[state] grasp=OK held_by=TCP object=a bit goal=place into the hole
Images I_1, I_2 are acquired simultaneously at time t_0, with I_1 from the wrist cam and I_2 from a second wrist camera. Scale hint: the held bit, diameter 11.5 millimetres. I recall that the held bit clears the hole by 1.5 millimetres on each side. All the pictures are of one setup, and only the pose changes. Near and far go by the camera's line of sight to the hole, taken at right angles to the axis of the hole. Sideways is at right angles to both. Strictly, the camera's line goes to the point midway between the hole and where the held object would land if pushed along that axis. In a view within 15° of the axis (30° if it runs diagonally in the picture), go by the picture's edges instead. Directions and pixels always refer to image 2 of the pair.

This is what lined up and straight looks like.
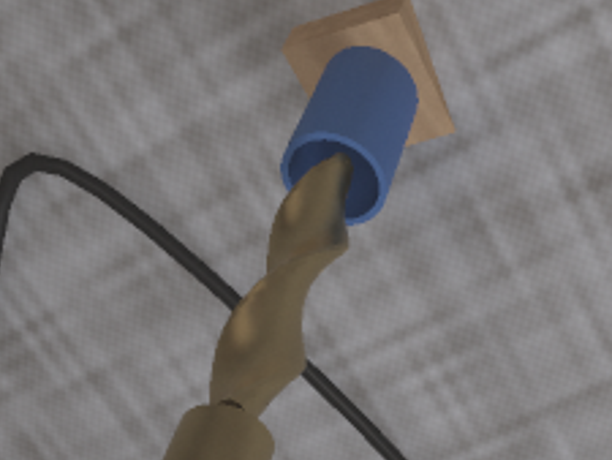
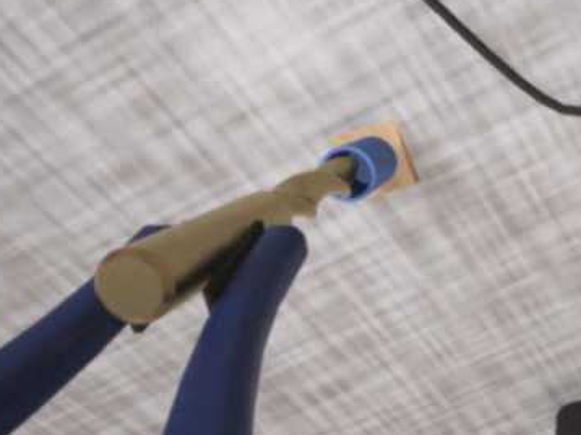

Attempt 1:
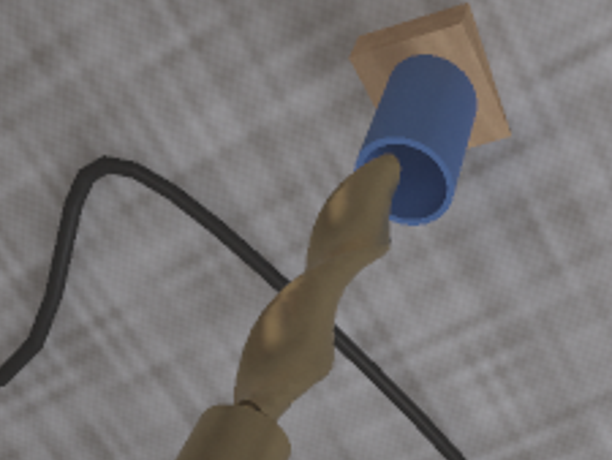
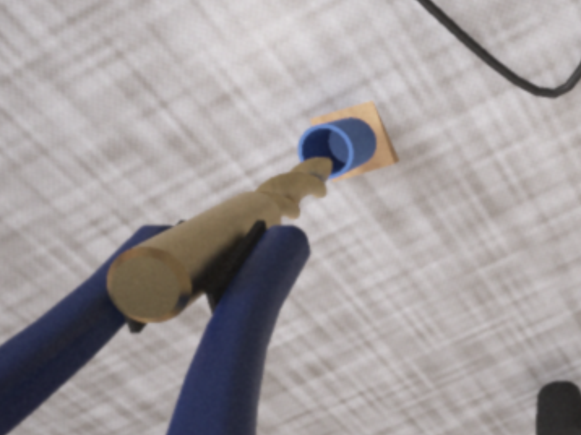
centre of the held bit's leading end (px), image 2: (319, 175)
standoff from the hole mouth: 0.009 m

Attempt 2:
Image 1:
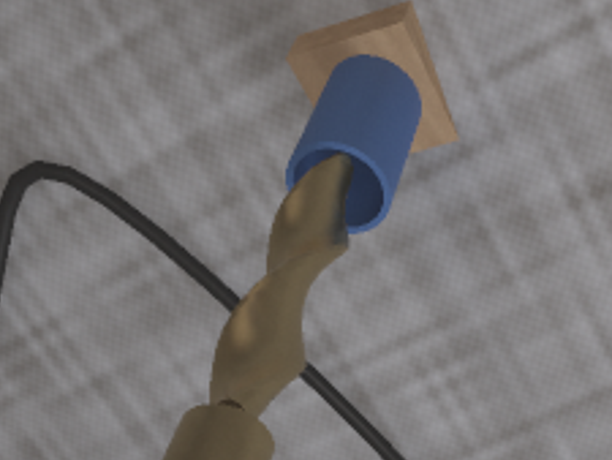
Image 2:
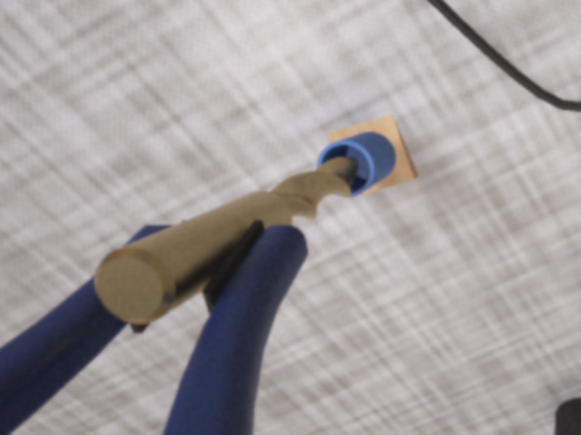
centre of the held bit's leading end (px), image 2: (346, 174)
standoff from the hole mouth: 0.000 m

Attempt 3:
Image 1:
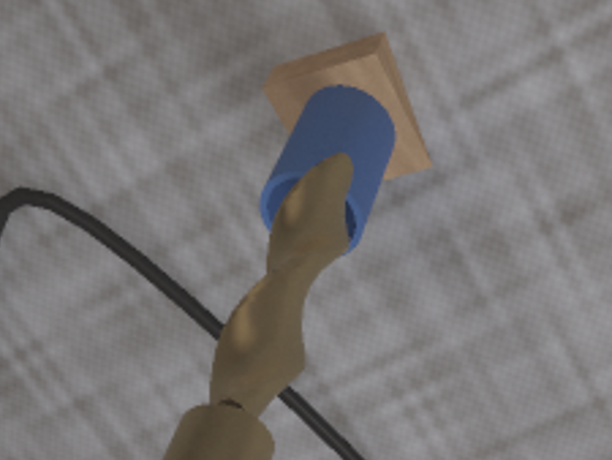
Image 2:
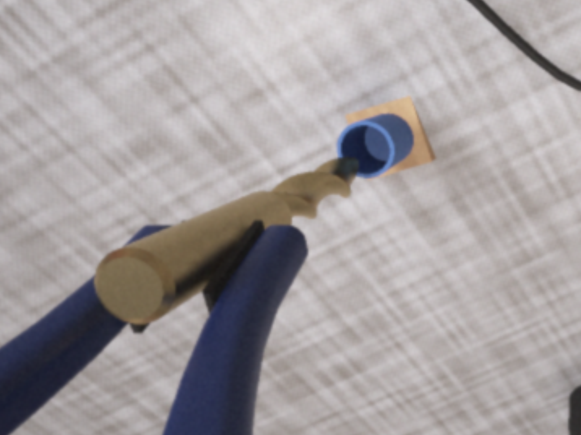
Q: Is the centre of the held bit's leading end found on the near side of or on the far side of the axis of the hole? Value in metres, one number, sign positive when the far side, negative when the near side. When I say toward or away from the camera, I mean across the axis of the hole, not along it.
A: +0.008
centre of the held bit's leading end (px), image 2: (346, 174)
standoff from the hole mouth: 0.001 m

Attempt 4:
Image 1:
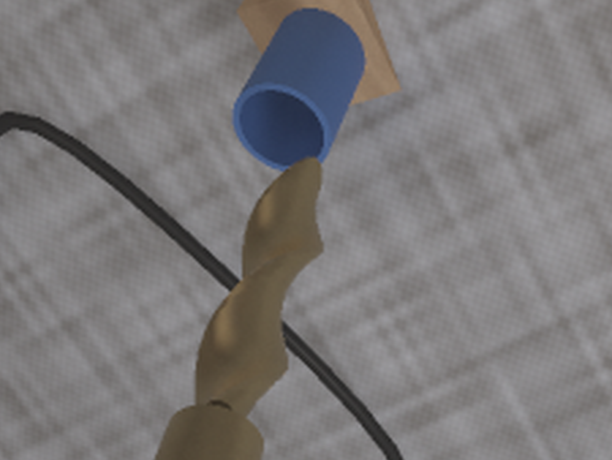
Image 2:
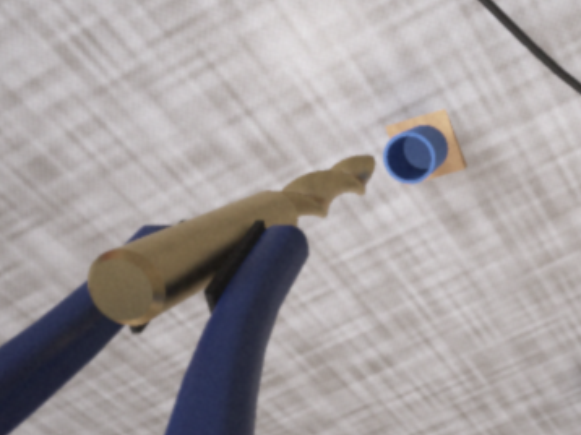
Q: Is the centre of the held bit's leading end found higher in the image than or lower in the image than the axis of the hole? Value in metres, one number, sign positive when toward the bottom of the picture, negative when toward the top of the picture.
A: +0.001
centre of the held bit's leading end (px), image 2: (363, 172)
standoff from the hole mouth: 0.021 m
